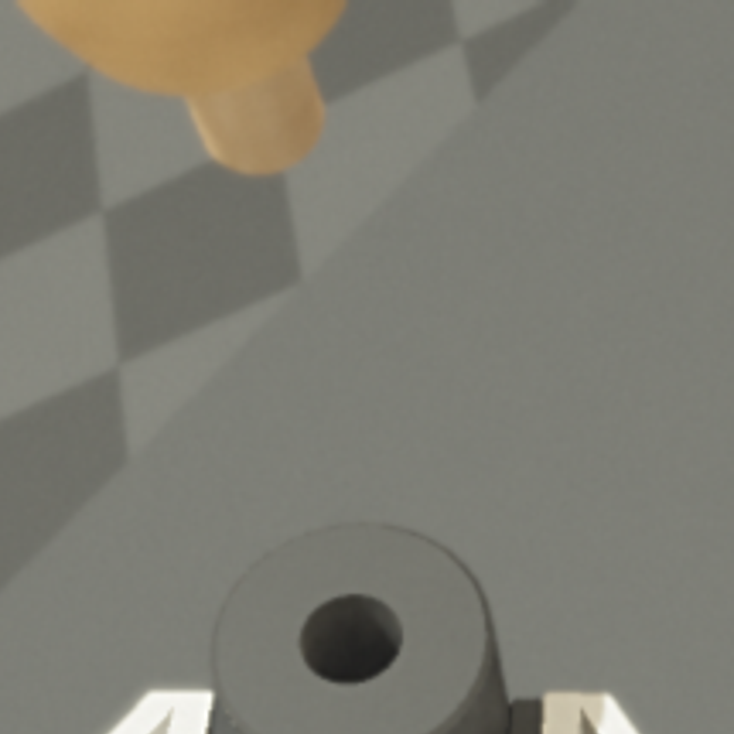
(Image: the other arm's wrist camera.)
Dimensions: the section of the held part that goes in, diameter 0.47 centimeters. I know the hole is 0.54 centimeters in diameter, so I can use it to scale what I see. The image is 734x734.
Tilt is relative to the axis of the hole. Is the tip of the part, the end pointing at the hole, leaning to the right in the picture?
Yes
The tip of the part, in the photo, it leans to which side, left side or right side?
right
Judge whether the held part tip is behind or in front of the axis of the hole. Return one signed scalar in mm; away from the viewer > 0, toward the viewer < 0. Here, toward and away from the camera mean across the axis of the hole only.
4.7
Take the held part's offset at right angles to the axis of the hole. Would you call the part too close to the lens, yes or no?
No
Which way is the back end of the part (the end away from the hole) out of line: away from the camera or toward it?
Toward it
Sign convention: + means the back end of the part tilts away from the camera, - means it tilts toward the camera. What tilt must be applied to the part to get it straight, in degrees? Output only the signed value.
+4.0
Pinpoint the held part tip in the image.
[264, 125]
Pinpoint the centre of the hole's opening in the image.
[351, 638]
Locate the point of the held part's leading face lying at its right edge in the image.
[323, 108]
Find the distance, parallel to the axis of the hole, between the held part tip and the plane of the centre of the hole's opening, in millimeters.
30.0 mm
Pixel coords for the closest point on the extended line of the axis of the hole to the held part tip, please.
[214, 235]
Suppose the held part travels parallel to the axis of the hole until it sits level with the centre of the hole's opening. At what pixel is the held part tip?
[384, 550]
